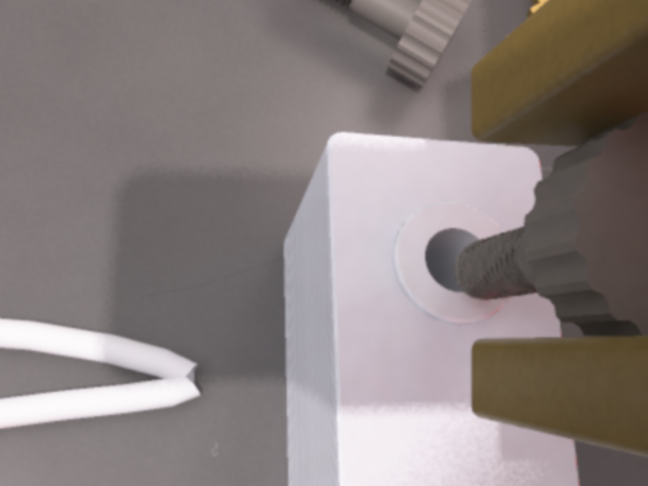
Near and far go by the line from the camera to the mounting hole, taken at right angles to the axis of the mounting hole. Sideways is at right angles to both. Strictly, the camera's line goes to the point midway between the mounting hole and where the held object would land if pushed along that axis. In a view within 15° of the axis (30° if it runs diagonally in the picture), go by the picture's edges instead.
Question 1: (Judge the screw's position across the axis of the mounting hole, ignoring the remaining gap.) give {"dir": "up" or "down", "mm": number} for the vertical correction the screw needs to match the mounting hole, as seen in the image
{"dir": "up", "mm": 3.2}

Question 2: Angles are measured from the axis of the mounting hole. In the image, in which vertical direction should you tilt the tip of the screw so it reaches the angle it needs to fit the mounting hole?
Down

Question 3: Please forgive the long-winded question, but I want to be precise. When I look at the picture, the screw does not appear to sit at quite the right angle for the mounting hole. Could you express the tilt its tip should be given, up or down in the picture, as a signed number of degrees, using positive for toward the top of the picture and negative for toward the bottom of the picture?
-11.3°

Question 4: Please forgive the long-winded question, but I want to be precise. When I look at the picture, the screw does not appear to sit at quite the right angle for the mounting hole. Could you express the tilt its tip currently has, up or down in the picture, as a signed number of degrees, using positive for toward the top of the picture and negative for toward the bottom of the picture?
+11.3°

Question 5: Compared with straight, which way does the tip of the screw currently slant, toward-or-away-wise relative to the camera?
Away from the camera
